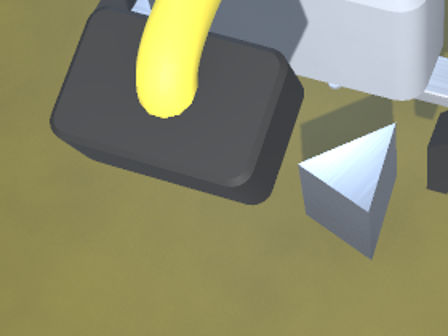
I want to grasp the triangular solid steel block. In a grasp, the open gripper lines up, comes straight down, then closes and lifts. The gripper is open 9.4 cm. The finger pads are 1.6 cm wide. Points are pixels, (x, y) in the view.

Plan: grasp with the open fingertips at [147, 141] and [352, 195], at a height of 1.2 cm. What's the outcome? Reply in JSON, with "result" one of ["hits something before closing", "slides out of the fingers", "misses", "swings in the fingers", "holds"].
{"result": "hits something before closing"}
